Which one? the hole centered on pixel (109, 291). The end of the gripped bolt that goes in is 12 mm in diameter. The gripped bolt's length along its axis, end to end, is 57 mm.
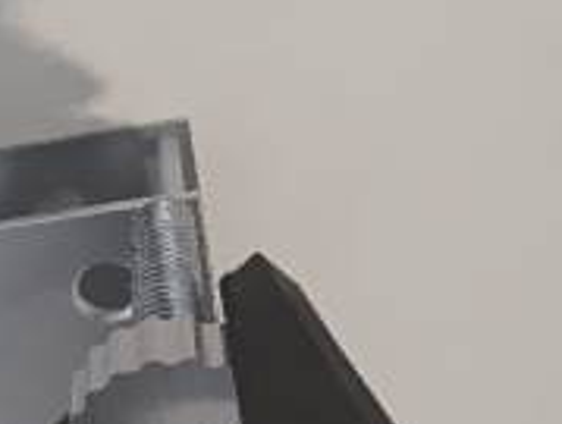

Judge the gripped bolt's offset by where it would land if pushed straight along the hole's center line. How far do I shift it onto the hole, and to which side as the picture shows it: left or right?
10.4 mm to the left
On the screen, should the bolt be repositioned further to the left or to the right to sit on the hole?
It should be repositioned further to the left.
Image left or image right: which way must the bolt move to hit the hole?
Image left
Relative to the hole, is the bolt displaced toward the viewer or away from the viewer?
Toward the viewer
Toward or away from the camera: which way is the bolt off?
Toward the camera
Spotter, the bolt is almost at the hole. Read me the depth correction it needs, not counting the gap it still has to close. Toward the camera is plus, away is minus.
-16.9 mm
